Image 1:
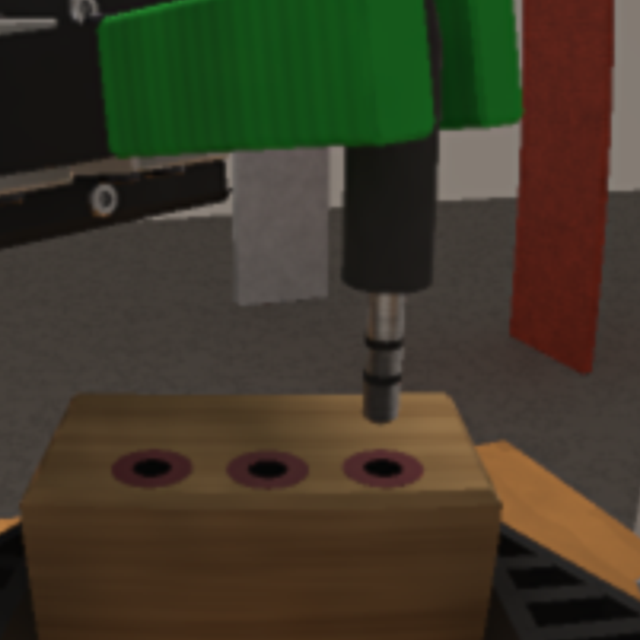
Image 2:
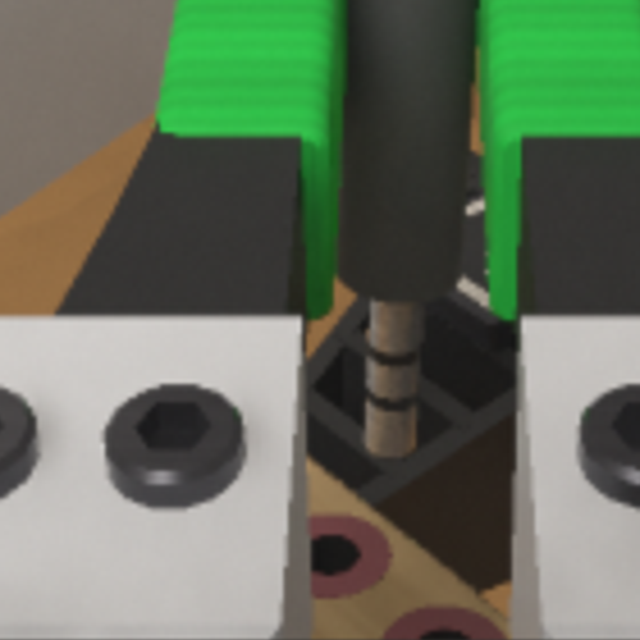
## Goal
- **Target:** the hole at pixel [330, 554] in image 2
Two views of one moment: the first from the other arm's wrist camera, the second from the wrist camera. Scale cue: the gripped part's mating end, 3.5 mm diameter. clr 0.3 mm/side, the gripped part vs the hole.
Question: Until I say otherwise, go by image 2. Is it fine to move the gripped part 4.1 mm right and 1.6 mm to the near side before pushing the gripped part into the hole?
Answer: No. That move goes the wrong way. Swing the gripped part's rear end 2 degrees left, pivoting on its leading end. Move the gripped part 4.1 mm left and 1.6 mm to the near side. Then push it straight in.
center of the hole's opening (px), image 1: (383, 468)
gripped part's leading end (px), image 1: (379, 418)
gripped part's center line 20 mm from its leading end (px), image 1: (389, 214)
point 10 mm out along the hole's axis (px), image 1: (388, 379)
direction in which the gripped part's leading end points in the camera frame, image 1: [0.01, 0.95, 0.30]
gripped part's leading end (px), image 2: (389, 448)
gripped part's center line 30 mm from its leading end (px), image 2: (409, 47)
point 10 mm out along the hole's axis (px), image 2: (328, 436)
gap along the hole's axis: 7.7 mm
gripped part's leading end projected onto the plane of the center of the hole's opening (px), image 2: (389, 538)
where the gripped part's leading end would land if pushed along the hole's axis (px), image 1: (375, 488)

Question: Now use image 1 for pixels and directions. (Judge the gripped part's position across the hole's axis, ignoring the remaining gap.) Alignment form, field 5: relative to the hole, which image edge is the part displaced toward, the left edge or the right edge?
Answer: Left edge

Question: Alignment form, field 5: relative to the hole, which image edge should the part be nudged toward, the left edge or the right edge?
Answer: Right edge
